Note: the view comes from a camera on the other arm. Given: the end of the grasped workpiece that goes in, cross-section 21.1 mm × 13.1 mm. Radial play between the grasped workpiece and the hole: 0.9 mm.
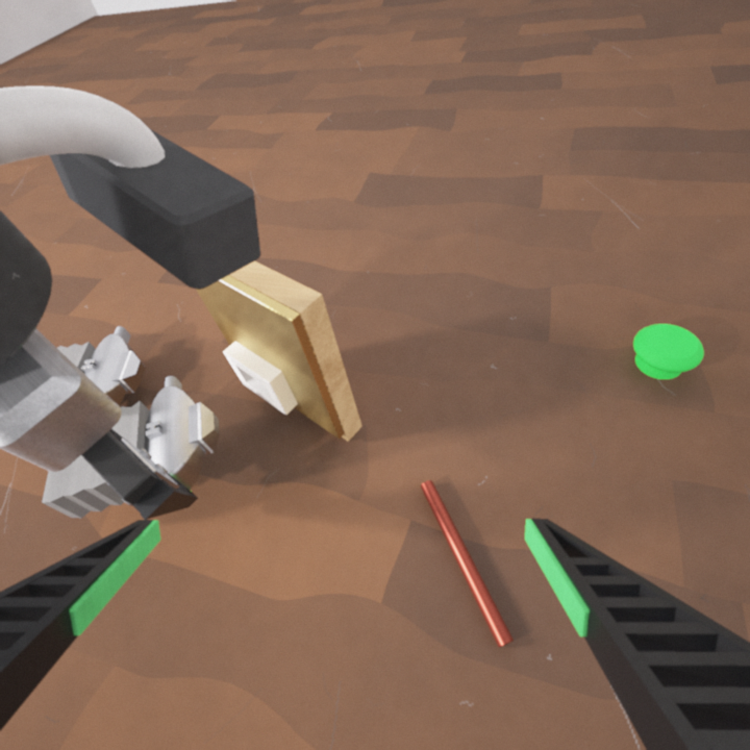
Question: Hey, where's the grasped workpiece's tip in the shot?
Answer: (216, 424)

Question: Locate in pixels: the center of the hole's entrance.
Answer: (254, 383)

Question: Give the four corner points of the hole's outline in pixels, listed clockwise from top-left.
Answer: (235, 364), (264, 385), (274, 402), (246, 382)

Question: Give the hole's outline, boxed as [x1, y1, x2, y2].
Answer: [235, 364, 274, 402]

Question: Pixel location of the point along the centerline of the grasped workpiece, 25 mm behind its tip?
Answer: (165, 440)

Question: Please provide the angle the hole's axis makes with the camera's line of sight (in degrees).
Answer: 77.6 degrees

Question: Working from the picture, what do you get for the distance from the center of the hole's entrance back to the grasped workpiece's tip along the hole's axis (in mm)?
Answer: 27 mm

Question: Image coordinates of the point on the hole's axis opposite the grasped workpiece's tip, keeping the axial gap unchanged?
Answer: (213, 421)

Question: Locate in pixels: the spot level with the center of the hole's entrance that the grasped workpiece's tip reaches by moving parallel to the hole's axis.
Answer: (258, 386)

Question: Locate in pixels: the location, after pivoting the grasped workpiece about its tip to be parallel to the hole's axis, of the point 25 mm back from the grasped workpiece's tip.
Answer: (174, 462)

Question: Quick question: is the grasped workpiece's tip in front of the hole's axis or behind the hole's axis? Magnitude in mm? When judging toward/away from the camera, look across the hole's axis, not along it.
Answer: Hard to tell from this view: somewhere between 11 mm in front and 0 mm. I'd look again from closer, or from another side.

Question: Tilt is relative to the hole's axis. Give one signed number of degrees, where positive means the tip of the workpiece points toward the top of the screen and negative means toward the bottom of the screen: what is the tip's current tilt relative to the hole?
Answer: -24.5

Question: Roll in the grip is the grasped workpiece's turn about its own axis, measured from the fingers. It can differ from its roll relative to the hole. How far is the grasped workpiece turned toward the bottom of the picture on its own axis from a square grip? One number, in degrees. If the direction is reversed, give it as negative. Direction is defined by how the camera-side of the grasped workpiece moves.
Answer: -11.2

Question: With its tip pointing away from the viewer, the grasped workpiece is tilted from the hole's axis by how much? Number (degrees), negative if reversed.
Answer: -25.4

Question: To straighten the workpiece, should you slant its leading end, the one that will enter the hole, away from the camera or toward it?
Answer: away

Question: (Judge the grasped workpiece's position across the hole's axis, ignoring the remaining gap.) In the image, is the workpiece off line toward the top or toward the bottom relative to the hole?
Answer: Toward the bottom

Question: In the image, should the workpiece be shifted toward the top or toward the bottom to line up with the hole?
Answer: Toward the top
